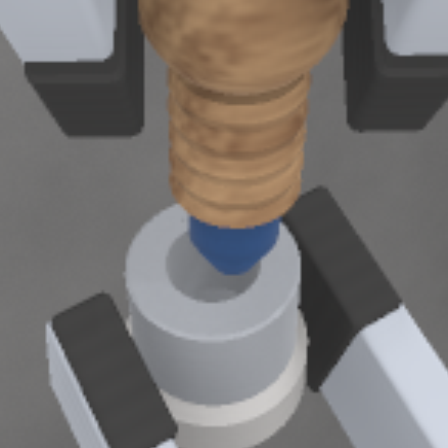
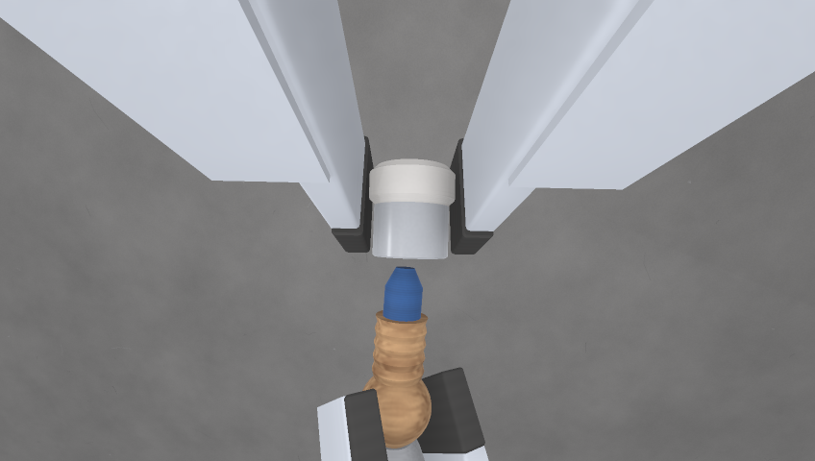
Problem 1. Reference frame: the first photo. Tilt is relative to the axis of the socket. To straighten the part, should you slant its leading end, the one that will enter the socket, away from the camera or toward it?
away
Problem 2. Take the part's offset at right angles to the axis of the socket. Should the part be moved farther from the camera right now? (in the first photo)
Yes
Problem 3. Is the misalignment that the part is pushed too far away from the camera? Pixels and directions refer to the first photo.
No
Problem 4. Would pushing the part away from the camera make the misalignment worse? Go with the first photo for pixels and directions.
No
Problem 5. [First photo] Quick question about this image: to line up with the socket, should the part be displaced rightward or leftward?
It should be displaced leftward.
